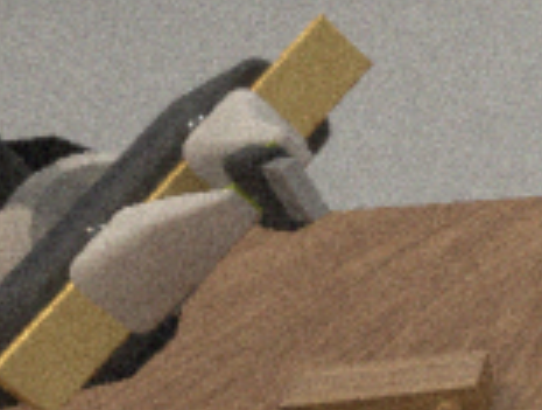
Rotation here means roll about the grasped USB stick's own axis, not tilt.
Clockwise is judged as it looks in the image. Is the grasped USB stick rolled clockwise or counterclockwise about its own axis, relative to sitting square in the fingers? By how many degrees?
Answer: Clockwise, 16°
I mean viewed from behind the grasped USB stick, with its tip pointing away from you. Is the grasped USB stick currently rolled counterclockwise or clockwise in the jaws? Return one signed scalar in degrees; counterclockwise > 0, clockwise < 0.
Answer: 16
